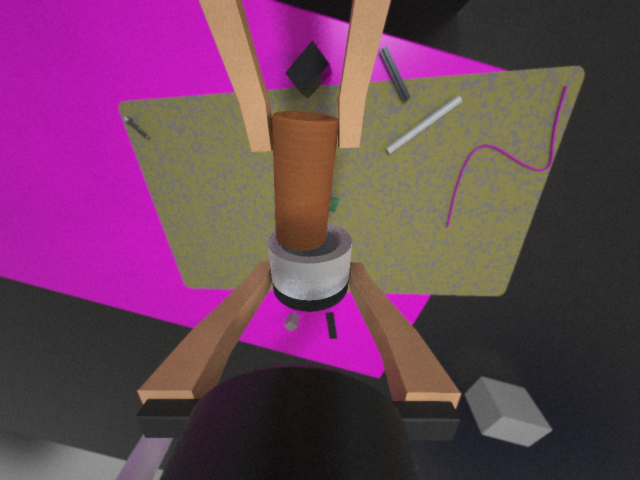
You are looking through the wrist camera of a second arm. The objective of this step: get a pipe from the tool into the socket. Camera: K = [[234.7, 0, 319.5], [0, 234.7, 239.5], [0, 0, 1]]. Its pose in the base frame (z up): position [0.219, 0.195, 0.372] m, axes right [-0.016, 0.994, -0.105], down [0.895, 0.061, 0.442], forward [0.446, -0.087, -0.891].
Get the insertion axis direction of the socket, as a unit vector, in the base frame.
[1.00, 0.00, -0.06]

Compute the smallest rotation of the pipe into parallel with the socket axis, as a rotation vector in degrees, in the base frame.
[0, -4, 5]

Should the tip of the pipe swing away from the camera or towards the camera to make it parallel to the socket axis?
Towards

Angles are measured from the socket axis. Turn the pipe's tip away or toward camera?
toward

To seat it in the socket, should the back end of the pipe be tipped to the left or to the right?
left

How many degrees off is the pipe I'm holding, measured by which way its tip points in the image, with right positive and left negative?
-4°

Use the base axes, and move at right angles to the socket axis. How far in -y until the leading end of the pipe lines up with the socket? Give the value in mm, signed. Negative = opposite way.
-6

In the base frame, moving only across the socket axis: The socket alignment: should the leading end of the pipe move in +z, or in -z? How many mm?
0 mm

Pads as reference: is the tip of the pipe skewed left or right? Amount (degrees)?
7° left

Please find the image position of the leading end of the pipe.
[301, 235]

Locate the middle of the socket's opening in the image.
[310, 239]

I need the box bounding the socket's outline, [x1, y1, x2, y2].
[280, 226, 339, 255]

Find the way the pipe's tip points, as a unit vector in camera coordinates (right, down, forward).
[-0.08, 0.82, 0.57]

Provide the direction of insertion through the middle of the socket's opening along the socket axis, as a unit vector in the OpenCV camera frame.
[-0.01, 0.87, 0.50]

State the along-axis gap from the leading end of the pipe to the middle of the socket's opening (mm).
2

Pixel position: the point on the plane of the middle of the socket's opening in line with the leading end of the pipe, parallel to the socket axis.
[301, 238]

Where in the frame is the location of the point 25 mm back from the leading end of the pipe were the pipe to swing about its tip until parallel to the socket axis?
[299, 197]
